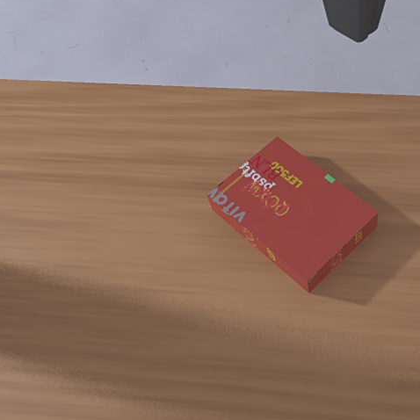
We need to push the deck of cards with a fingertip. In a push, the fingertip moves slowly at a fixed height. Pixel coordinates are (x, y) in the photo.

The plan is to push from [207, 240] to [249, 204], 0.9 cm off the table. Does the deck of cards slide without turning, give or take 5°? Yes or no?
No
